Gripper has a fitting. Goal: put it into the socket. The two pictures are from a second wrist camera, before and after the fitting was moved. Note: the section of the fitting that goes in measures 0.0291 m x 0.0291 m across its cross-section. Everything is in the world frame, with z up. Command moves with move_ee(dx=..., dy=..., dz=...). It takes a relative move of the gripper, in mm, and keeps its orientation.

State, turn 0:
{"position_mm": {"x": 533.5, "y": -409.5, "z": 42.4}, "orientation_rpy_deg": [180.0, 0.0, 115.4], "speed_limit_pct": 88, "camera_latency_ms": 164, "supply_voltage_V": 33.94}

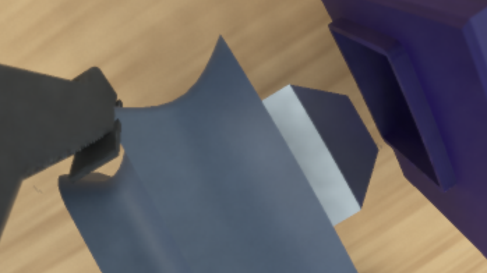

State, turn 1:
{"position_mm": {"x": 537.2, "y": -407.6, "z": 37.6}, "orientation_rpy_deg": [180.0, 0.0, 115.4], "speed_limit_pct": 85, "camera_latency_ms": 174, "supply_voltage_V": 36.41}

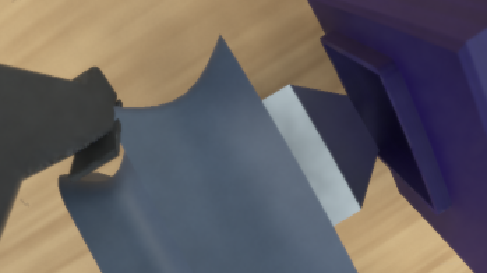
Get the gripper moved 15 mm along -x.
move_ee(dx=-15.0, dy=0.0, dz=0.0)
